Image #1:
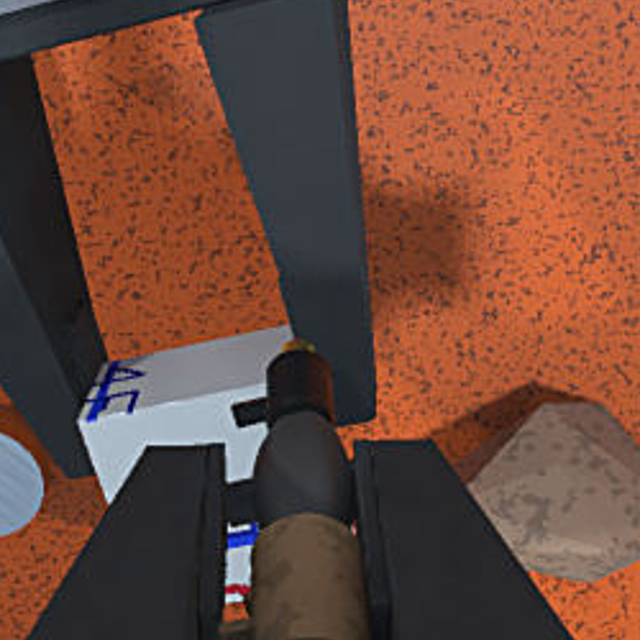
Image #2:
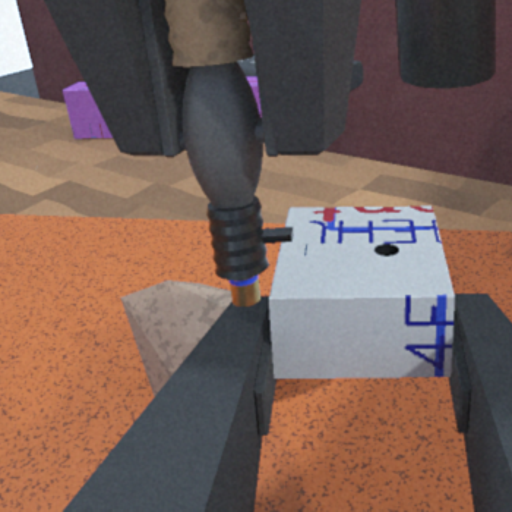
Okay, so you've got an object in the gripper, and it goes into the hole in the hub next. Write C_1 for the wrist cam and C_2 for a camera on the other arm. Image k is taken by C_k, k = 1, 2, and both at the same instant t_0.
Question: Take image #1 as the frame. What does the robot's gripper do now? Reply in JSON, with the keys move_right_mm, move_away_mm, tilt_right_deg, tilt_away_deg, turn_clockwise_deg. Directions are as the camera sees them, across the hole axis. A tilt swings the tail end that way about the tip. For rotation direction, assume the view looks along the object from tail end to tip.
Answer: {"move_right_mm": -11.0, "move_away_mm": 27.6, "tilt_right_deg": -6, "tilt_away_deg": -3, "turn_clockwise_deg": 0}
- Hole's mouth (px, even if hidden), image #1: (181, 500)
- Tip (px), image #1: (297, 352)
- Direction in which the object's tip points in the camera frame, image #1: [-0.01, -0.39, 0.92]
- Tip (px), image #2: (246, 299)
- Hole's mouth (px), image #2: (386, 249)
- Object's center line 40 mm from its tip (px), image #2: (210, 34)
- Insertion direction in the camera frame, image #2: [0.01, 0.94, 0.35]
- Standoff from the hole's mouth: 3 mm
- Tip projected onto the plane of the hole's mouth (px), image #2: (247, 316)
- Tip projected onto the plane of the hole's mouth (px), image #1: (298, 341)
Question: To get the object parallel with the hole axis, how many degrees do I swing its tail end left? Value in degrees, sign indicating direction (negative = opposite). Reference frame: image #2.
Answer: -3.6
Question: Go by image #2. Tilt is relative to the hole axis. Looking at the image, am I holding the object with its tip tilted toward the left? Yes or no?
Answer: No
